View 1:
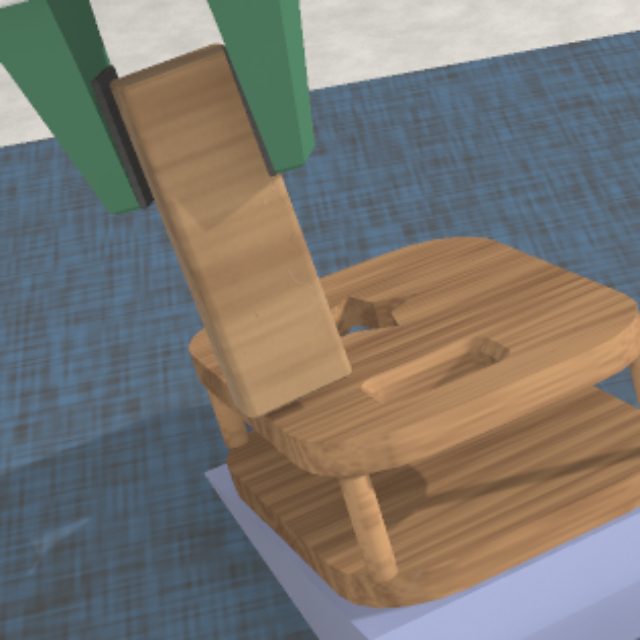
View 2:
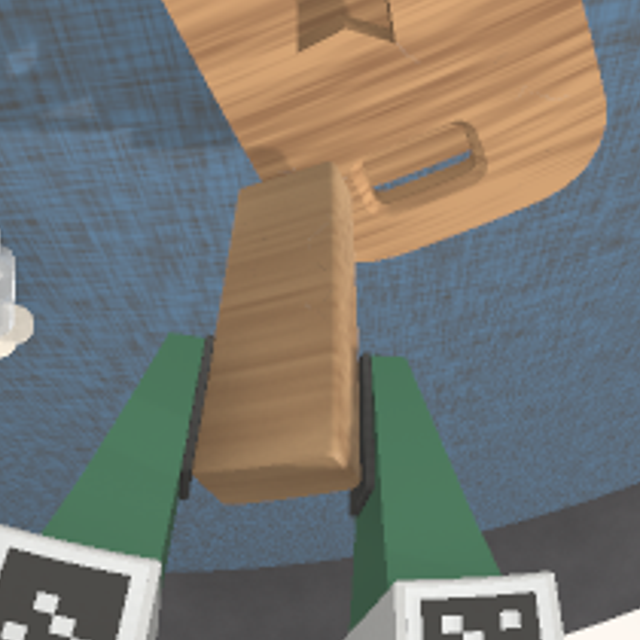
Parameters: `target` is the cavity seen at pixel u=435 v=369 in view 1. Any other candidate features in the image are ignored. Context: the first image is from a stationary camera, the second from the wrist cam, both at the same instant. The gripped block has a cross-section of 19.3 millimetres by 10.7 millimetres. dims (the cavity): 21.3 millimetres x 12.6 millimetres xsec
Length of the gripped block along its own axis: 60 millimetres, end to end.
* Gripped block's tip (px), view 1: (294, 390)
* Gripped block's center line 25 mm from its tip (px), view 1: (245, 260)
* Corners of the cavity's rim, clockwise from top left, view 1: (367, 382), (474, 339), (504, 355), (394, 401)
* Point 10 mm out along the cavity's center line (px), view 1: (420, 317)
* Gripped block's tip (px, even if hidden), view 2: (295, 194)
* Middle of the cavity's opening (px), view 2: (421, 171)
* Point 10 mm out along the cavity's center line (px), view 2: (430, 203)
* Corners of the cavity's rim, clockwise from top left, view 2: (357, 167), (464, 125), (481, 174), (379, 213)
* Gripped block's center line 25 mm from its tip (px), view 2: (289, 291)
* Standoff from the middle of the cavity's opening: 3 mm
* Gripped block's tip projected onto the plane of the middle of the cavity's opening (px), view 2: (294, 183)
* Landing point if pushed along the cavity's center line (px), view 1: (299, 407)

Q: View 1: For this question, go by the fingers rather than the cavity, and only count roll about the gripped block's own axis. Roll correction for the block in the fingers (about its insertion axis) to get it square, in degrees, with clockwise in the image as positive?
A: 30°

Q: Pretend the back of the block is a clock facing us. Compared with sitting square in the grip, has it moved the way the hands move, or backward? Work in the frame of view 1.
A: It has moved backward, 30°.
